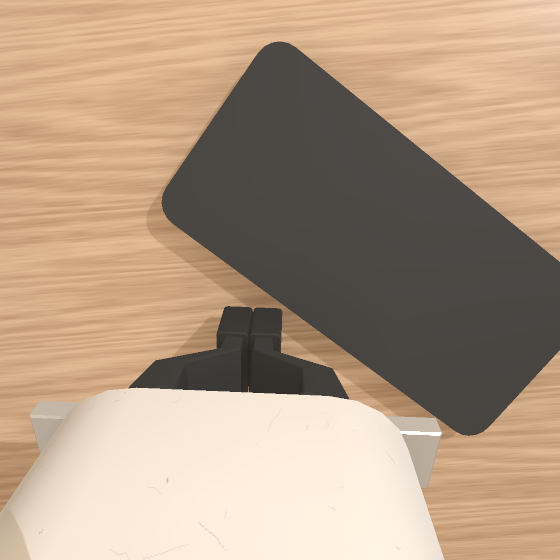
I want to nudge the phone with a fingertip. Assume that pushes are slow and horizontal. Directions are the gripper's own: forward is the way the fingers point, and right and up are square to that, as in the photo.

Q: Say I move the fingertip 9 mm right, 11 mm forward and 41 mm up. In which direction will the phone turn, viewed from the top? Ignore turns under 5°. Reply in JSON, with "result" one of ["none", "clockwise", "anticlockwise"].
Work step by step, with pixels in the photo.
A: The push goes from (252, 336) to (281, 222).
In the photo, it goes mostly up.
The center of mass is at (379, 253).
The push's line passes left of the center of mass.
Pushing up, left of the center of mass, turns it clockwise.
Answer: {"result": "clockwise"}
